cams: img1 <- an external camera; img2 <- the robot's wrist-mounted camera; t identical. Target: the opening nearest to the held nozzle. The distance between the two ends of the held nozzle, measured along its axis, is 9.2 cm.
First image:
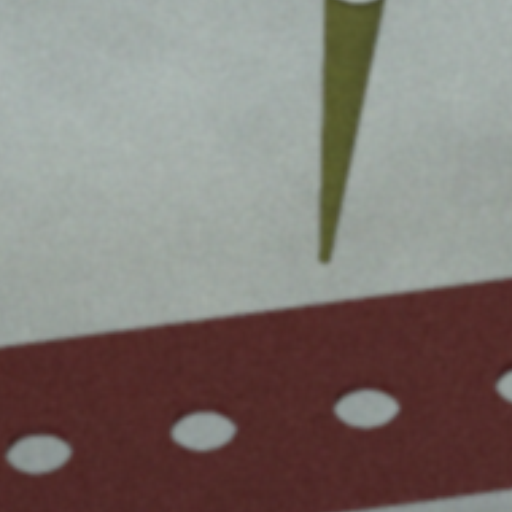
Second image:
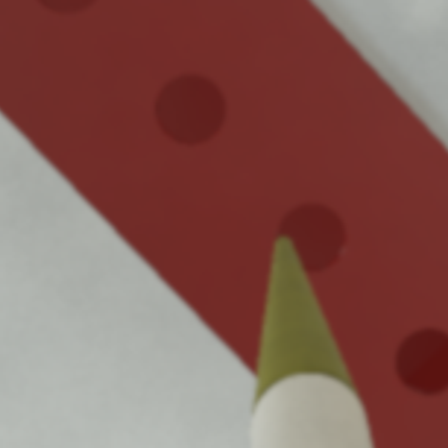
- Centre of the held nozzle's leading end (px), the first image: [324, 259]
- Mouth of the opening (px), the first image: [366, 403]
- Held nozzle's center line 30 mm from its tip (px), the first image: [346, 72]
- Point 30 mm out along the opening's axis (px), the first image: [360, 222]
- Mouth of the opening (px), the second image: [311, 237]
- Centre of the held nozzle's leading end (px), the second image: [283, 244]
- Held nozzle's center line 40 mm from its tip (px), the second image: [305, 403]
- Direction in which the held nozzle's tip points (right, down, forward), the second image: [-0.10, -0.20, 0.97]
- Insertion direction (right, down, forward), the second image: [-0.05, -0.11, 0.99]
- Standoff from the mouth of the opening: 25 mm
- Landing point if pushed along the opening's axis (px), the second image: [286, 207]
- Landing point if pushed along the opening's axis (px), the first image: [330, 407]
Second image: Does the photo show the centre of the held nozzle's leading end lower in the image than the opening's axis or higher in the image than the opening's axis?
Higher
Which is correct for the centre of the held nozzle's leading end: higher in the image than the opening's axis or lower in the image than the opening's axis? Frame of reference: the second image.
Higher
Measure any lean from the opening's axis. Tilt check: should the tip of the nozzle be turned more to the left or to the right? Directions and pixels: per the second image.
right
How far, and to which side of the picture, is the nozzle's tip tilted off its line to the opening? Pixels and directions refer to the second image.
3° to the left
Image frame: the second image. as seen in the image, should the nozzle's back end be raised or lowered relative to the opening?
it should be raised.
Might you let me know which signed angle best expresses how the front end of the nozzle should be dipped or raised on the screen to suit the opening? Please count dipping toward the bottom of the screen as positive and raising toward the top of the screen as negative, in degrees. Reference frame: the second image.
+6°
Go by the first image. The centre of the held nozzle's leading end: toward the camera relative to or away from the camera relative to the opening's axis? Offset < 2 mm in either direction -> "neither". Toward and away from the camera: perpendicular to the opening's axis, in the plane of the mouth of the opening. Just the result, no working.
neither
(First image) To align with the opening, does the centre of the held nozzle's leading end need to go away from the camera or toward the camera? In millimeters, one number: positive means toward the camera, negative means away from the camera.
0
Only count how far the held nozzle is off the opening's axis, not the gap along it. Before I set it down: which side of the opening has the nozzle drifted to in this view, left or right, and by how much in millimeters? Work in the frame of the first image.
Left, 4 millimeters
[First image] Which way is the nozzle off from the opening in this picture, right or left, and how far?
Left, 4 mm
